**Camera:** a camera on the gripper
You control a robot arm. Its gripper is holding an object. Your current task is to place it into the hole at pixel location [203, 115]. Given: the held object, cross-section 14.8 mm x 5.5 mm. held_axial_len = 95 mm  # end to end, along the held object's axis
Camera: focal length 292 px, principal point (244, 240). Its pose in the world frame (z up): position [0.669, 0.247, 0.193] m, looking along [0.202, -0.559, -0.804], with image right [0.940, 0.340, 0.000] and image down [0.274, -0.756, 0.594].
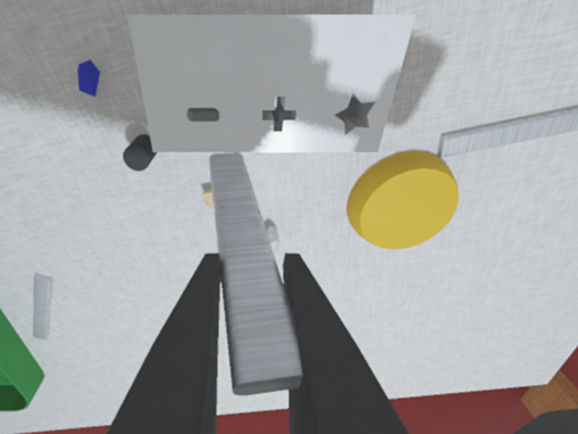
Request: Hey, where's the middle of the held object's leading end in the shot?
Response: (226, 159)

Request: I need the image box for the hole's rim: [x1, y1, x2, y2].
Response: [186, 107, 219, 122]

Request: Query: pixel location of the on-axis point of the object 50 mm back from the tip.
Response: (241, 231)

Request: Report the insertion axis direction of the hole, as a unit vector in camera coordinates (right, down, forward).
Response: [0.00, -0.59, 0.80]

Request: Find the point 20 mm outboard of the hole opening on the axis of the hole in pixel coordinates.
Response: (197, 127)

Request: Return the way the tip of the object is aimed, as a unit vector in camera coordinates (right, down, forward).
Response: [-0.14, -0.64, 0.76]

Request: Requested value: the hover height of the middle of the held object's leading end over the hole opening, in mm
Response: 23.5 mm

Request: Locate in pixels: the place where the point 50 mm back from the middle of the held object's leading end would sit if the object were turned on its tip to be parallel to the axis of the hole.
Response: (217, 223)

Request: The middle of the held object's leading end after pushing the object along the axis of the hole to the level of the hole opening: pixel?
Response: (228, 141)

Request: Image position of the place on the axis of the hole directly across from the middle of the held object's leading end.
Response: (196, 129)

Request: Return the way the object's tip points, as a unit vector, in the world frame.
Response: [-0.15, 0.01, -0.99]

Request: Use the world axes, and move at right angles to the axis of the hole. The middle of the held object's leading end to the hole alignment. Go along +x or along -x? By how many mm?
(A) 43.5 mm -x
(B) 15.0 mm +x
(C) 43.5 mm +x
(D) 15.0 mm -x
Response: D

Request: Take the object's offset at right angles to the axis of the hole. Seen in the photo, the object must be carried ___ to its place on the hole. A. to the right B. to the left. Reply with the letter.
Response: B

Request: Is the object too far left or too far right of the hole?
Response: right

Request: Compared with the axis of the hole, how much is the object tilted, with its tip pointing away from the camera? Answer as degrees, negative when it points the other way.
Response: -1

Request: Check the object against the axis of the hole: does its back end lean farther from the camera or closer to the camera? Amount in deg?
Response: farther, 1°

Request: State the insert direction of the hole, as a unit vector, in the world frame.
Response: [0.00, 0.00, -1.00]

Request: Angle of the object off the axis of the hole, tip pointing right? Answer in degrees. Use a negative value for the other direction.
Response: -9

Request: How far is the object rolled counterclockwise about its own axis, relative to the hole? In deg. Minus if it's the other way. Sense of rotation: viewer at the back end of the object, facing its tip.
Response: 0

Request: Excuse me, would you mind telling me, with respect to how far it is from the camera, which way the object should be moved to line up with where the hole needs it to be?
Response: Nearer the camera

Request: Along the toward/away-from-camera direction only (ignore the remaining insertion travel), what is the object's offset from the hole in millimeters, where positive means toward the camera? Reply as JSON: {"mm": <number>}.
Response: {"mm": -7.8}
